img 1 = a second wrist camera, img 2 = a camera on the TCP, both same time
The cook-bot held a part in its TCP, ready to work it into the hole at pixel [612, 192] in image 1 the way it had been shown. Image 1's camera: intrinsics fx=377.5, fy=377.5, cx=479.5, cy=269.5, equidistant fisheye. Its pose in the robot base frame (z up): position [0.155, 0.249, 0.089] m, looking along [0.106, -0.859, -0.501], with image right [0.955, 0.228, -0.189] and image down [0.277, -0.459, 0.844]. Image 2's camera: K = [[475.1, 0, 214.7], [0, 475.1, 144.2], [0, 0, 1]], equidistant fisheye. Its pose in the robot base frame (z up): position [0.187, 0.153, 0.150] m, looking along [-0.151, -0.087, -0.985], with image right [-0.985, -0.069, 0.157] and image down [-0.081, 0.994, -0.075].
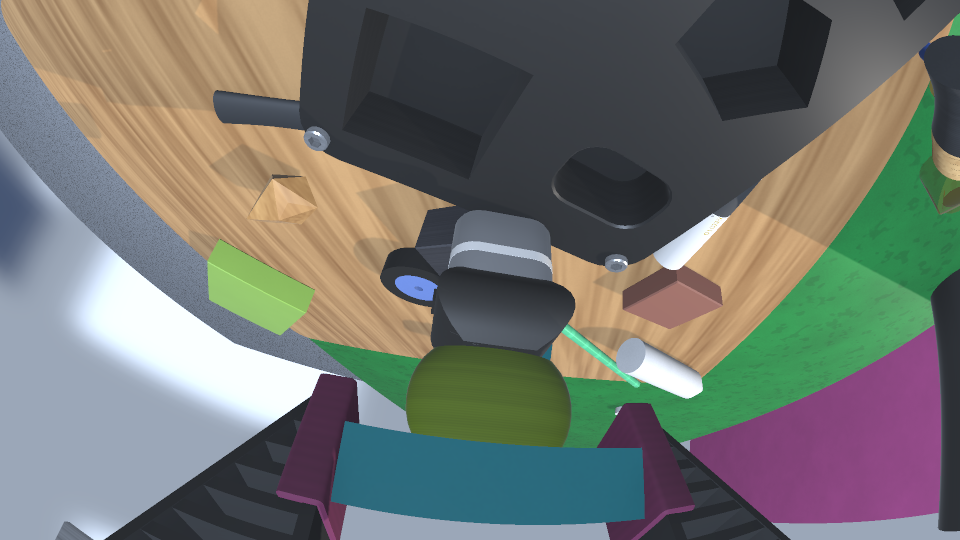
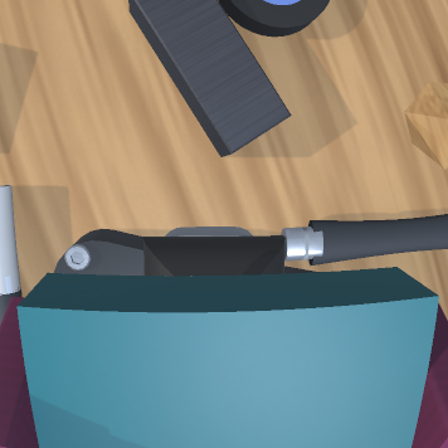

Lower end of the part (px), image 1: [501, 236]
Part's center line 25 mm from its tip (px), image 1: [496, 321]
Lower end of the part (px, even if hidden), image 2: [208, 258]
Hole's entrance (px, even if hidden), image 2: [130, 347]
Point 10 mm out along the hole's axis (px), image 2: [130, 361]
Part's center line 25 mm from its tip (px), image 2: [214, 293]
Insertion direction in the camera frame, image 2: [-0.16, 0.08, 0.98]
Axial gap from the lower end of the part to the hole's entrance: 2 mm
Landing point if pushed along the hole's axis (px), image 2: [207, 257]
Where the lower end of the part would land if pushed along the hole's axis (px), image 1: [502, 229]

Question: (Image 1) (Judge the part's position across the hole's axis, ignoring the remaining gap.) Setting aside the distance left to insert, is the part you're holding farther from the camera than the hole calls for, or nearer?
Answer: Farther

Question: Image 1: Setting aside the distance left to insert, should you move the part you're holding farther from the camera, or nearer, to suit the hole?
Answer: Nearer

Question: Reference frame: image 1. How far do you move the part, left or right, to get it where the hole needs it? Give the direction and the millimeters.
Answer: 26 mm right

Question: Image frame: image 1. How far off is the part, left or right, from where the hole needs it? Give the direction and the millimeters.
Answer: 26 mm left

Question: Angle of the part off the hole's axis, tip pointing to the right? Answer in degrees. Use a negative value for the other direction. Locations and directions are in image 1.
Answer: -7

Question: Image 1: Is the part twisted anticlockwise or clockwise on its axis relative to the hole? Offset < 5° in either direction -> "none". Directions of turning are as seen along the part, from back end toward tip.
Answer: Anticlockwise

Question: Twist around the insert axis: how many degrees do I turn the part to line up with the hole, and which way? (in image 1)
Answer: 14°, clockwise
